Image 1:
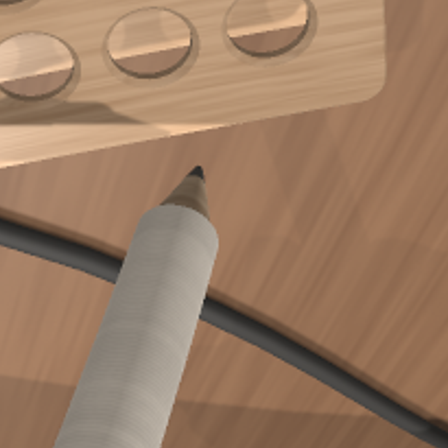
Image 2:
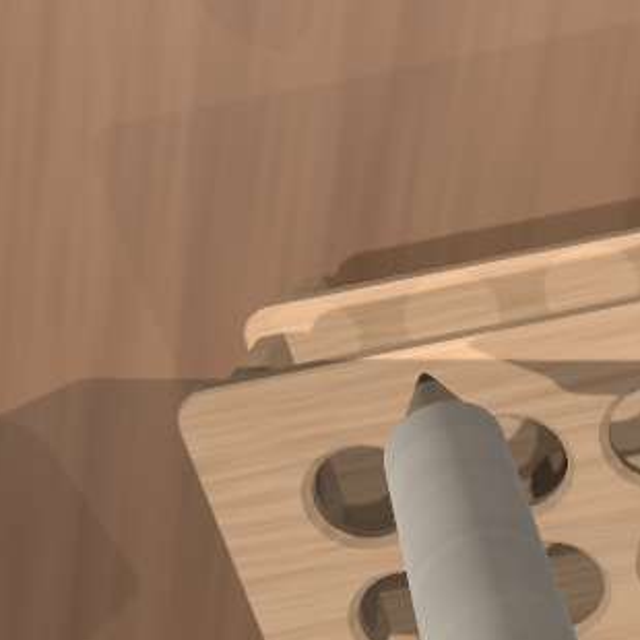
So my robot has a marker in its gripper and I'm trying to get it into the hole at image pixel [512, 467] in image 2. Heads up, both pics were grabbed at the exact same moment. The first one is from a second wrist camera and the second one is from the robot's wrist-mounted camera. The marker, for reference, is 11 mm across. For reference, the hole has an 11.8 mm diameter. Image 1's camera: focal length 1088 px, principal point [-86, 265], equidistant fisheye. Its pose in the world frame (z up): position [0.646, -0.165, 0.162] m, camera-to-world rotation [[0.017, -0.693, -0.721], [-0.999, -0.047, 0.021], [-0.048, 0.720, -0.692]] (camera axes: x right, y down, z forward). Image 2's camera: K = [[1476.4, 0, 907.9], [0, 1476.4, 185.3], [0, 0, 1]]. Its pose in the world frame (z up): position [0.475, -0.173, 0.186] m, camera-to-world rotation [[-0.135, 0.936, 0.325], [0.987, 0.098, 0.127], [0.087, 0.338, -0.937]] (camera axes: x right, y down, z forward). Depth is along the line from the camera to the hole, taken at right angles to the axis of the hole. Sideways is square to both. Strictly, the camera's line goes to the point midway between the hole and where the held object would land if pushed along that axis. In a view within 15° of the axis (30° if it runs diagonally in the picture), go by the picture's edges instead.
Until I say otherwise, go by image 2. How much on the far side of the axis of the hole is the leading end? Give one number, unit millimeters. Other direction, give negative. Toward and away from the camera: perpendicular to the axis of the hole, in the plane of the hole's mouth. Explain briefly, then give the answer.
Image 2: leading end at [424, 377], hole at [512, 467]
Image 1: leading end at [198, 168], hole at [150, 48]
Let g be the gap along the axis, d the offset away from image 2's camera, and s the offset to the right in image 2
s ≈ -12.0 mm
In image 2 it looks -6.3 mm out along the axis: 0.52 g + 0.85 d + 0.06 s = -6.3
In image 1 it looks 17.8 mm out along the axis: 0.58 g - 0.67 d - 0.46 s = 17.8
Solving: g = 8.0 mm, d = -11.4 mm
Answer: -11.4

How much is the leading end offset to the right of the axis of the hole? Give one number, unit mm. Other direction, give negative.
-12.0

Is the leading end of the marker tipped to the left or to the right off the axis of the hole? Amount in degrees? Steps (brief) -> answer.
Leading end at [424, 377]
30 mm back along its center line: [470, 541]
If it were straight, that would be at [345, 543]
The difference has a component of 116.3 px to the right
At about 12.18 px/mm, that's 116.3 / 12.18 = 9.5 mm
Its tail end leans asin(9.5 / 30) = 18° that way, so its leading end points to the left
Answer: 18° left
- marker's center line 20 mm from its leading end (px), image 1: [169, 262]
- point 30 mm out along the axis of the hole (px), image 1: [180, 196]
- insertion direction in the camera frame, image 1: [0.05, -0.72, 0.69]
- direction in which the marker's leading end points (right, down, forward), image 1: [0.37, -0.66, 0.65]
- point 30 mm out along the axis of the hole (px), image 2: [459, 634]
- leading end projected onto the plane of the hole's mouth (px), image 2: [440, 344]
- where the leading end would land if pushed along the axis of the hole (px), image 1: [191, 133]

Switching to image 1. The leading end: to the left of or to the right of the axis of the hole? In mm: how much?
3.0 mm right

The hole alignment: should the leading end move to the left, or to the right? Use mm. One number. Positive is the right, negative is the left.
-3.0
